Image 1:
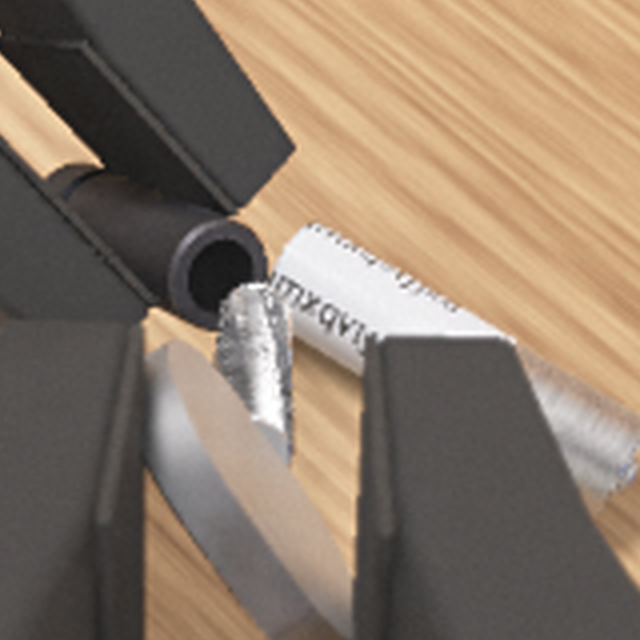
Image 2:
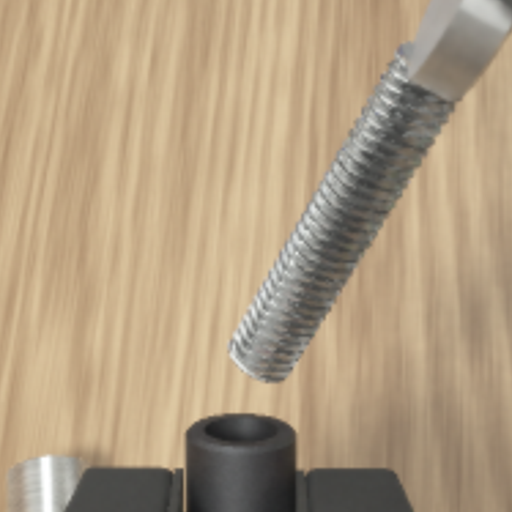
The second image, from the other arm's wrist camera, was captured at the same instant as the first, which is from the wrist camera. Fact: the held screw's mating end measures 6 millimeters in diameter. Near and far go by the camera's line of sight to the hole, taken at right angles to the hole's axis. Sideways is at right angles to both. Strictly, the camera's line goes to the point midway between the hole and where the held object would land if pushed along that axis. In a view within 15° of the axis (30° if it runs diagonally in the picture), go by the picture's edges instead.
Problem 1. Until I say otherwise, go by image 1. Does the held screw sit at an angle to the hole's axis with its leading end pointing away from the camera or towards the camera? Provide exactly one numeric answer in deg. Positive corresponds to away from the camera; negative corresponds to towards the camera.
+28
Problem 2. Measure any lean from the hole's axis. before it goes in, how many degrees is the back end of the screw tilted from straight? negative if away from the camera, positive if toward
+28°
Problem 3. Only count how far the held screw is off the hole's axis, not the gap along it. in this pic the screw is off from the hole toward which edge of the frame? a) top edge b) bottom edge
b
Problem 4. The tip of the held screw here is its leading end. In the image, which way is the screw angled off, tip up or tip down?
Tip up
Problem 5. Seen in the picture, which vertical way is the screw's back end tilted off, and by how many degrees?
Down, 16°
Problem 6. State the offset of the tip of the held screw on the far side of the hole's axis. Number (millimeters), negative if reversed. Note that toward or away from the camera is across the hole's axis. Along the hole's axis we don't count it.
+1
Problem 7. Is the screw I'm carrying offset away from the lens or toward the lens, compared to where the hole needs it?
It's offset away from the lens.
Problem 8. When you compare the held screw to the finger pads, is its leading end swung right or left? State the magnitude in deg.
0 degrees
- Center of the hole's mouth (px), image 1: [221, 276]
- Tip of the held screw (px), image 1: [256, 317]
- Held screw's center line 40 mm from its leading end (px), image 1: [242, 527]
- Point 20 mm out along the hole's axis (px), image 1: [356, 338]
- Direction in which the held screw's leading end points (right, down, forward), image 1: [0.07, -0.20, 0.98]
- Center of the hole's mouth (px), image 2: [241, 429]
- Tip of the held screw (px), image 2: [257, 360]
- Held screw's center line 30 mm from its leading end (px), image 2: [439, 56]
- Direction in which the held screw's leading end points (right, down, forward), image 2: [-0.41, 0.72, 0.56]
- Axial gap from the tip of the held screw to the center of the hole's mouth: 6 mm
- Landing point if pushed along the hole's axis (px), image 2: [257, 423]
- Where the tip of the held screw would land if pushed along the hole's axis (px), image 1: [221, 300]
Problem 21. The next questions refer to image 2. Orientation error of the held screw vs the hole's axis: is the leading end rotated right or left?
Left
